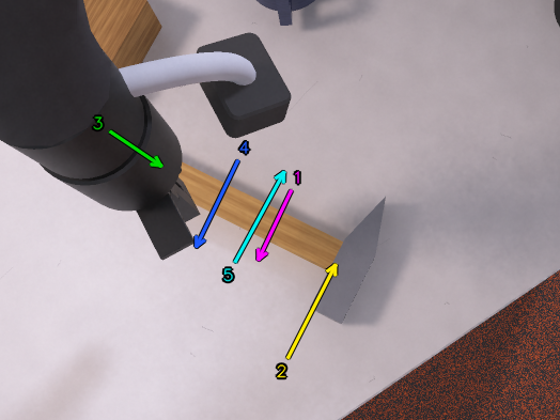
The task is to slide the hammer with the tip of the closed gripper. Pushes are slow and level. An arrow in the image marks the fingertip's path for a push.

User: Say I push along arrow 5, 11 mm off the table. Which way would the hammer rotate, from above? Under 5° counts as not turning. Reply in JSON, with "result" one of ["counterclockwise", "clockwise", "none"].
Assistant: {"result": "clockwise"}
